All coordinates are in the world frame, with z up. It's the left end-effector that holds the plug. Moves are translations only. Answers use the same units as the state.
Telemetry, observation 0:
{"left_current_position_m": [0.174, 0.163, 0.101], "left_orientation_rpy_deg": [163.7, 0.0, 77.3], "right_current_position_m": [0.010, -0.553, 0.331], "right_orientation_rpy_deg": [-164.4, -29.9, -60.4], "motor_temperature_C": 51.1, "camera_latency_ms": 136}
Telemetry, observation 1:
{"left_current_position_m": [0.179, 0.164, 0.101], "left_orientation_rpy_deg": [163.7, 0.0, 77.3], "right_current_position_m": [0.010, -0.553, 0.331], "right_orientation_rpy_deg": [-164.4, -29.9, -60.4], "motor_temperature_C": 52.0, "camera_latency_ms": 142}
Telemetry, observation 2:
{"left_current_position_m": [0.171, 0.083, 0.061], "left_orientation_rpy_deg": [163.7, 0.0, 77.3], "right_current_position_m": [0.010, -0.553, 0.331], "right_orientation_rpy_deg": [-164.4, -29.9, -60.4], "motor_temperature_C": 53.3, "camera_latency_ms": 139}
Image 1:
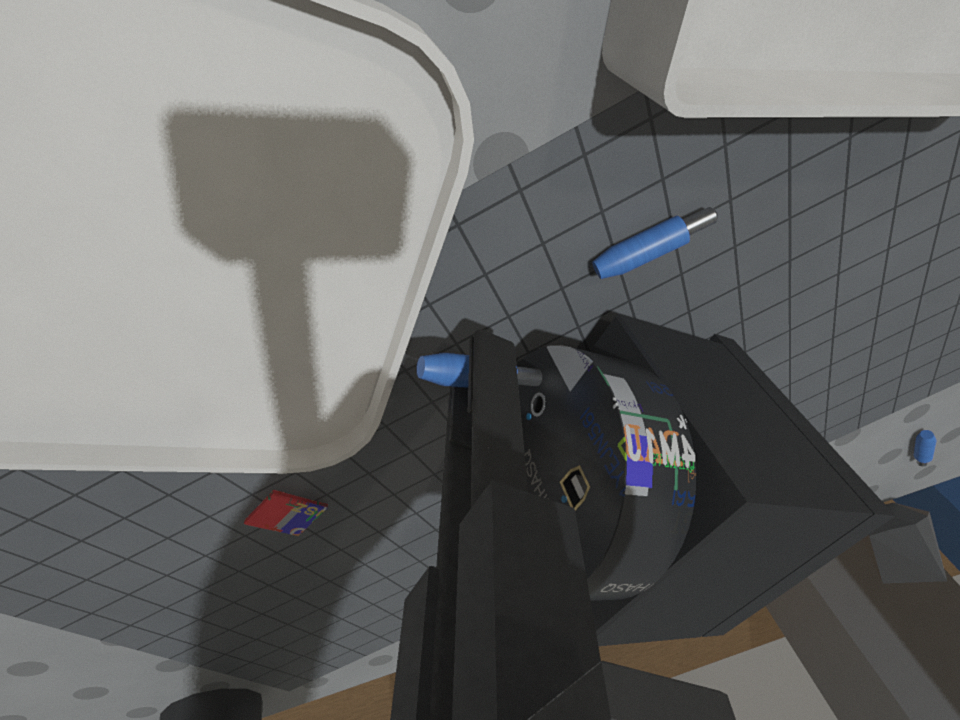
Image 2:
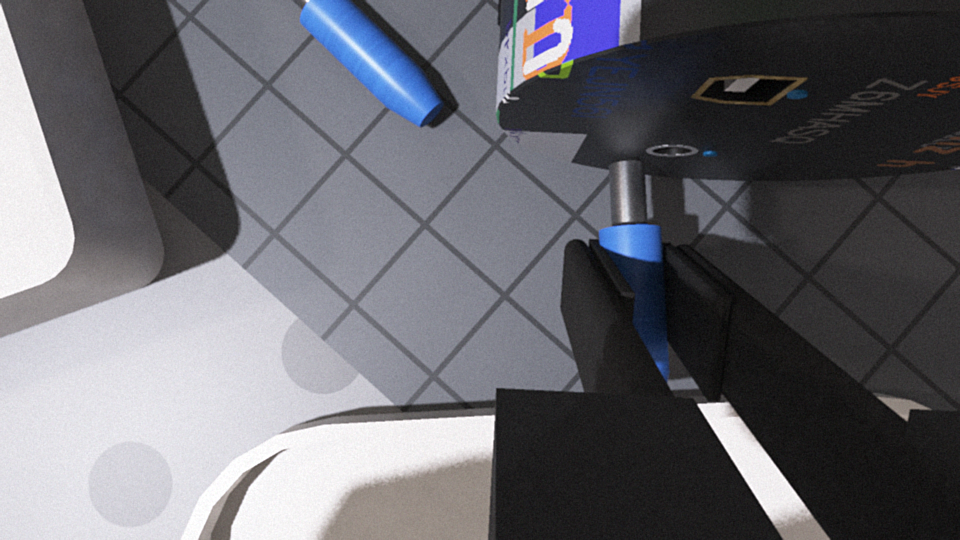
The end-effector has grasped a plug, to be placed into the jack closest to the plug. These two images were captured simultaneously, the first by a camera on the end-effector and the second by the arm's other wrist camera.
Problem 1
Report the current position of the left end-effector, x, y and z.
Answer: [0.171, 0.083, 0.061]

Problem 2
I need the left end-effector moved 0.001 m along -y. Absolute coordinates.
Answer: [0.171, 0.082, 0.061]
